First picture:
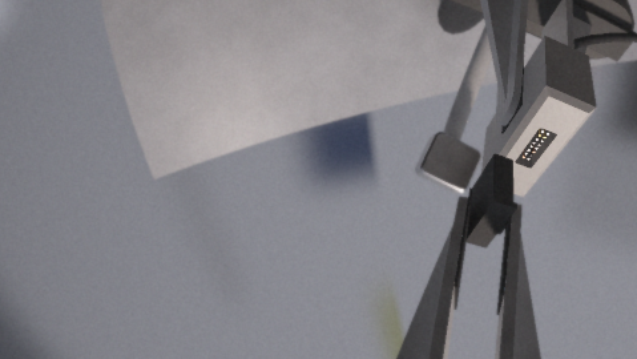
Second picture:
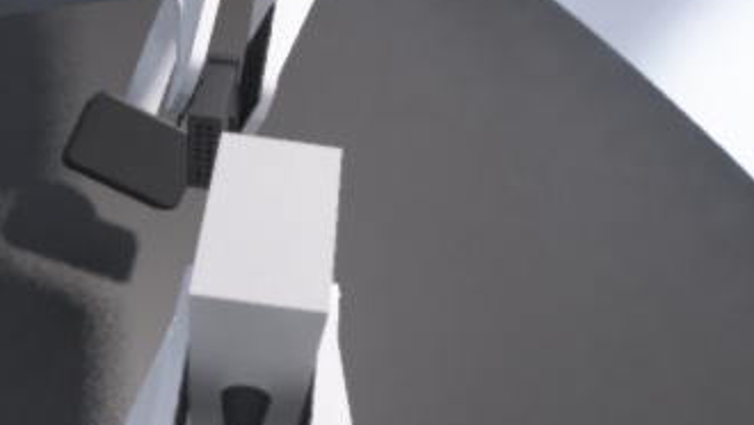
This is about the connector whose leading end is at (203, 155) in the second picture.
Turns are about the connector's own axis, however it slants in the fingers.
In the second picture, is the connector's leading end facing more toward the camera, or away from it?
Toward

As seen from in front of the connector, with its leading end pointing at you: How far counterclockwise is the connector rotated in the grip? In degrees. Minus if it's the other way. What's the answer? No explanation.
20
